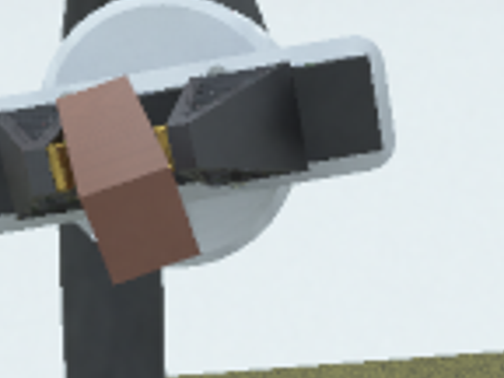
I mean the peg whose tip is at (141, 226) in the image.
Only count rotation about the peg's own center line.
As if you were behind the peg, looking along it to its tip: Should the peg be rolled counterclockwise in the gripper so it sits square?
Yes
